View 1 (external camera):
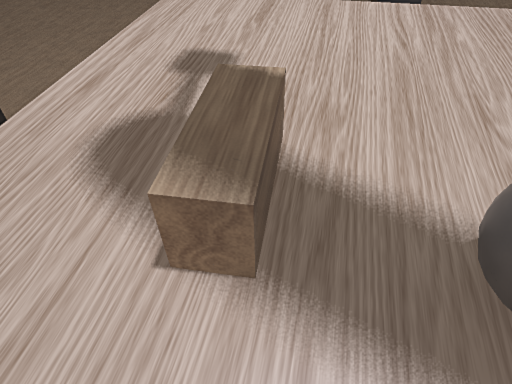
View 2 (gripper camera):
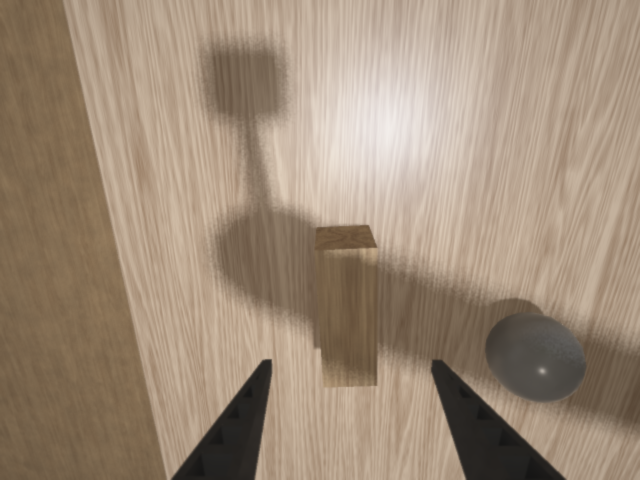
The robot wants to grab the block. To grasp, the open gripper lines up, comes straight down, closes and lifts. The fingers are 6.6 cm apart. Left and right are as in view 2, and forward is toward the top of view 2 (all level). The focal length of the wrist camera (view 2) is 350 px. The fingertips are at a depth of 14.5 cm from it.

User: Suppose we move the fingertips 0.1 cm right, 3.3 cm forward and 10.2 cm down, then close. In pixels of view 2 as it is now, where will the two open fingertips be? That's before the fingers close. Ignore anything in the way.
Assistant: (293, 219) and (393, 218)

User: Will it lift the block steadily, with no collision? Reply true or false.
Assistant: false

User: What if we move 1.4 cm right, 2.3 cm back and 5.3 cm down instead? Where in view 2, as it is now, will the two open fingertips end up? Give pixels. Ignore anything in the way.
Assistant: (311, 335) and (426, 335)

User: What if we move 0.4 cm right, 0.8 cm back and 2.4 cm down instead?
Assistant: (287, 344) and (422, 344)
